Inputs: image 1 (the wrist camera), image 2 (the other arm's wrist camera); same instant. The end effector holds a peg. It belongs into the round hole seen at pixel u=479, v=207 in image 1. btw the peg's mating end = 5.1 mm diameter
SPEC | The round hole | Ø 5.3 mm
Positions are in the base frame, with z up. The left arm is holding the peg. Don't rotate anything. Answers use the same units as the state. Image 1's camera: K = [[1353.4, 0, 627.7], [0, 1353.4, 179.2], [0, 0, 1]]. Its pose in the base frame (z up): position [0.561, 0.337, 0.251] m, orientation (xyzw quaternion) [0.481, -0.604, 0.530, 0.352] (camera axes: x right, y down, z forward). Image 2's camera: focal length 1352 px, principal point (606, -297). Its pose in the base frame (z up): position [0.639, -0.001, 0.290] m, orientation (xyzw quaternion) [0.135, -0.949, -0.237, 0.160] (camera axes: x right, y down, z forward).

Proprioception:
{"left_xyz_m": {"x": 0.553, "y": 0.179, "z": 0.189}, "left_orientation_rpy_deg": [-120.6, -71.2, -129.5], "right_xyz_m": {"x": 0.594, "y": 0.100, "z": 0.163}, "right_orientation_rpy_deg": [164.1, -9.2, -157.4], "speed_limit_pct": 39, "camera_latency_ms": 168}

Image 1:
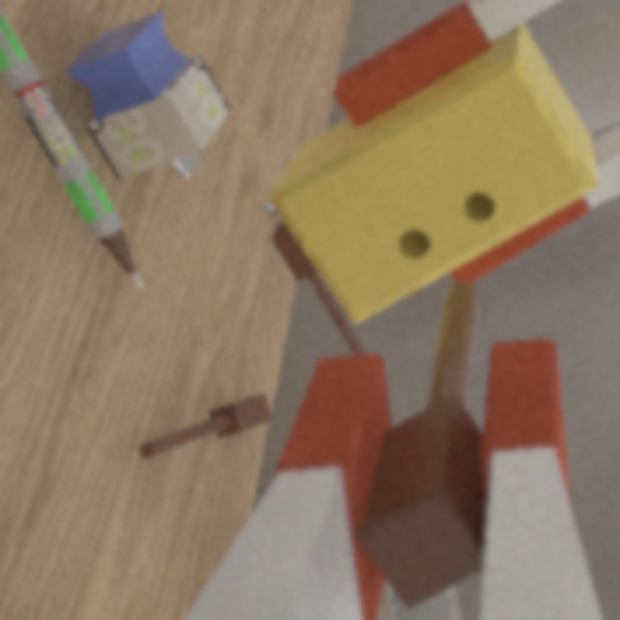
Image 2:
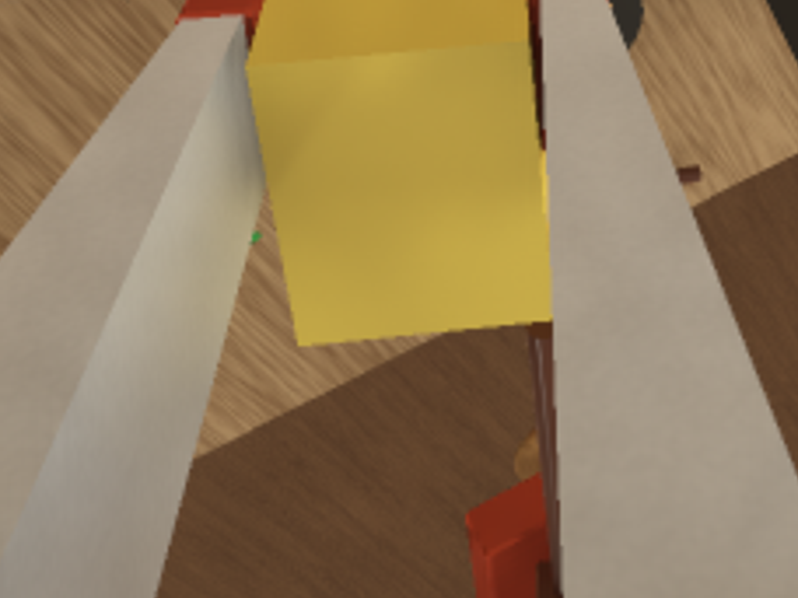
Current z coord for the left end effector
0.189
